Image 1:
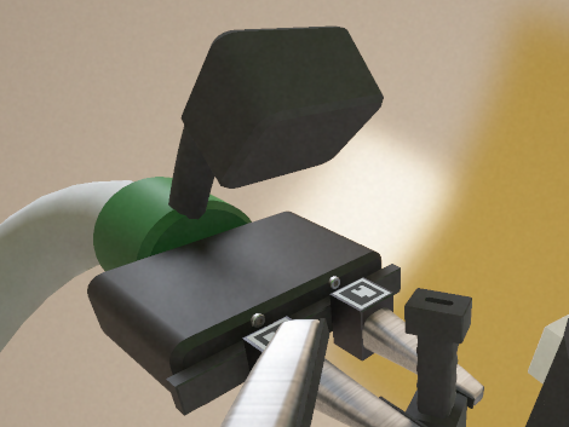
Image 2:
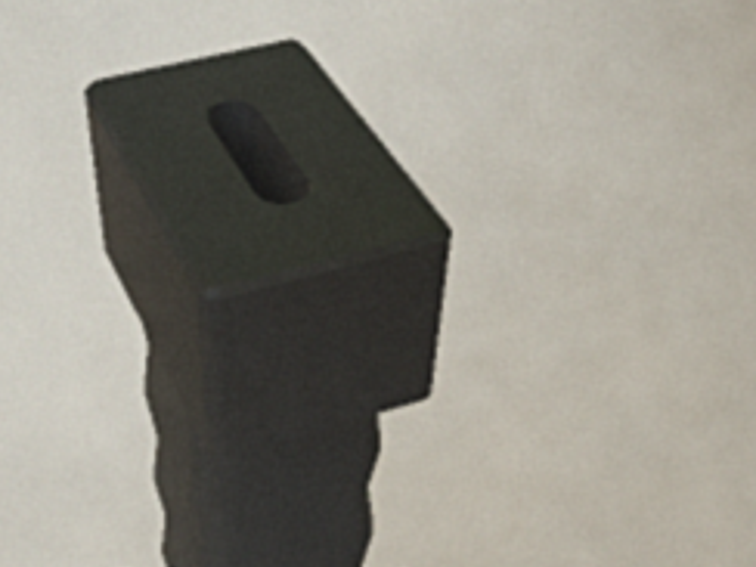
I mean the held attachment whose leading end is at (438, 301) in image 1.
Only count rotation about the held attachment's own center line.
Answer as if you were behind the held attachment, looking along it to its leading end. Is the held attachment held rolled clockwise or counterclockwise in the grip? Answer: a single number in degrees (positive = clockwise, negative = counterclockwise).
21
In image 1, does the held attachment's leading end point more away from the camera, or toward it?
toward
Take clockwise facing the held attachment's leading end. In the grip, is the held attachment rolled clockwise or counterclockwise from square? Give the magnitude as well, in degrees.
counterclockwise, 21°
